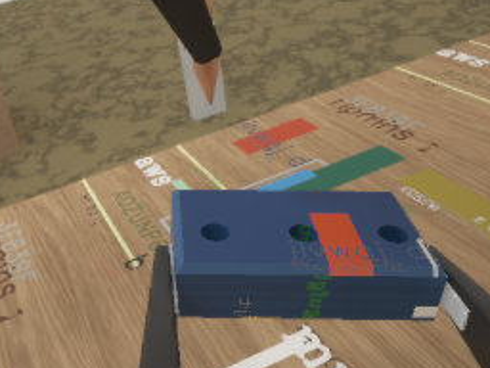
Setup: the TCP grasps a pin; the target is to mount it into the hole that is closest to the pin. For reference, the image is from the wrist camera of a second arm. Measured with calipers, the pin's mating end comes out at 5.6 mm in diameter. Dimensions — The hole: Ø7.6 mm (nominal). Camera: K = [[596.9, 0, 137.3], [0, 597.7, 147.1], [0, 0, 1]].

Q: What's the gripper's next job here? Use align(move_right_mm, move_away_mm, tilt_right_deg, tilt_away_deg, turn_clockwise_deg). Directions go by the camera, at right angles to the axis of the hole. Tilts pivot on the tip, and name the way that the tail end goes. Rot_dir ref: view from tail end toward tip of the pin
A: align(3.2, 0.6, 9, 2, 0)

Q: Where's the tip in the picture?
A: [210, 103]

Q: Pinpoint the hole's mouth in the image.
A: [215, 232]

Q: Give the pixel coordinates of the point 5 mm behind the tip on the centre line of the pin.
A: [208, 83]

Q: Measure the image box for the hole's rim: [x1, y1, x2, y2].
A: [200, 223, 229, 241]

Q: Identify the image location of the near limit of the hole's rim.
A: [214, 241]

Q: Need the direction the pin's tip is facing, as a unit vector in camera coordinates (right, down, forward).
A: [0.17, 0.86, 0.48]

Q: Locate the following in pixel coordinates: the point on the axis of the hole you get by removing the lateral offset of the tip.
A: [224, 103]

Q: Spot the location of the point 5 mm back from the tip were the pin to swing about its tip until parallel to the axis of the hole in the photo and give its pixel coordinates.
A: [212, 83]

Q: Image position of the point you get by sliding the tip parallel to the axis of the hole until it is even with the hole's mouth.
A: [202, 232]
